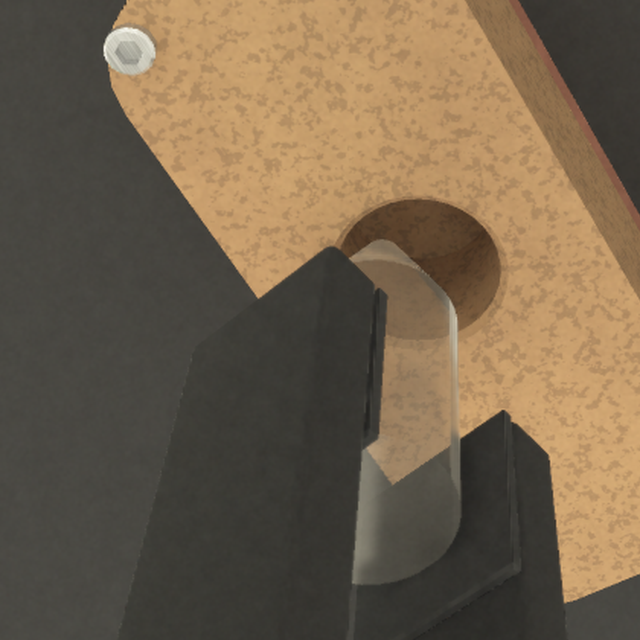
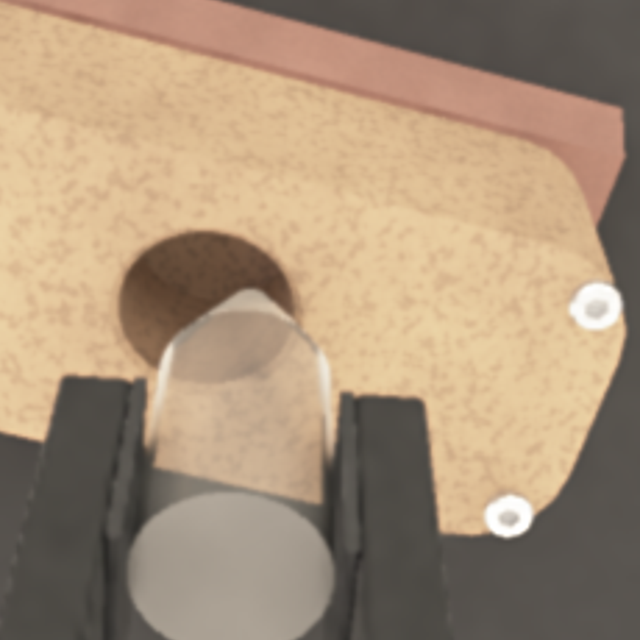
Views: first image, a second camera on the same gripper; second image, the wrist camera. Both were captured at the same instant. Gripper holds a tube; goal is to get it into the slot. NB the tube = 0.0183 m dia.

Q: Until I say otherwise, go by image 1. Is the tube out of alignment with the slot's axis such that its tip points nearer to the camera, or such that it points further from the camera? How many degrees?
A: 0.0°

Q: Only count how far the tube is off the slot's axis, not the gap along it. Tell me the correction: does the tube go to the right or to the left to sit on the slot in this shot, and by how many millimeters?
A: To the right, 4.5 millimeters

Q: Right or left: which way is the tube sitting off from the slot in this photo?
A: left

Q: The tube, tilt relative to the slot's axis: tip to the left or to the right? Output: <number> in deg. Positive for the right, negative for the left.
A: -0.2

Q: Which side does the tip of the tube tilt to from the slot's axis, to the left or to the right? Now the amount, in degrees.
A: left, 0.2°

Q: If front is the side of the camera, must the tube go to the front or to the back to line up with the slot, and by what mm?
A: To the back, 2.6 mm.
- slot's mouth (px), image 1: [418, 275]
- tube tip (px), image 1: [382, 255]
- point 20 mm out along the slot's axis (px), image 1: [415, 368]
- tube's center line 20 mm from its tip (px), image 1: [376, 347]
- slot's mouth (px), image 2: [205, 313]
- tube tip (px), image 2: [250, 306]
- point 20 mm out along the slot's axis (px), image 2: [194, 410]
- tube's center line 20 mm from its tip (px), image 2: [243, 403]
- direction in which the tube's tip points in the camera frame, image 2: [0.00, -0.46, 0.89]
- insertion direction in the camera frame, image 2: [0.00, -0.46, 0.89]
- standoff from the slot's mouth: 0.2 mm
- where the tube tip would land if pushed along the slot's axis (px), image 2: [250, 305]
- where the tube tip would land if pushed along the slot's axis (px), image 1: [382, 254]

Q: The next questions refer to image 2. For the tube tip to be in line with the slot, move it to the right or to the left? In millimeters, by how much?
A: left, 5.0 mm
